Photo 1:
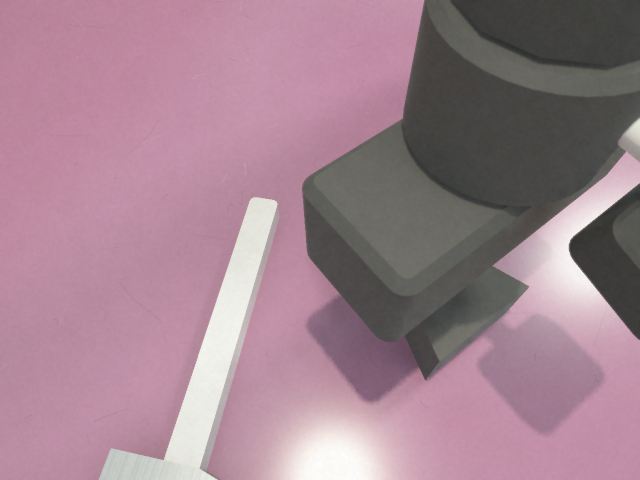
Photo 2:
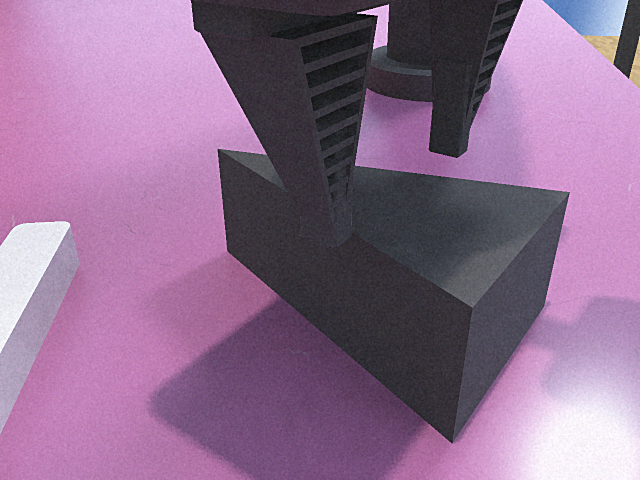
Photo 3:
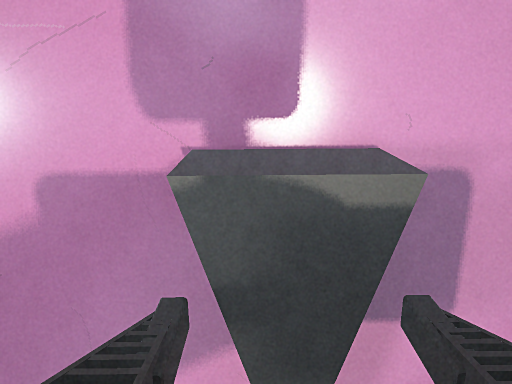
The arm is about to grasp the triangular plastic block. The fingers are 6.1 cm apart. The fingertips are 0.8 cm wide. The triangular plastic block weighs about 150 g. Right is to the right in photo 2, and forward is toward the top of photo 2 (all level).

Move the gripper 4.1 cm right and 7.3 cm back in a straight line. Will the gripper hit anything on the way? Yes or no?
No
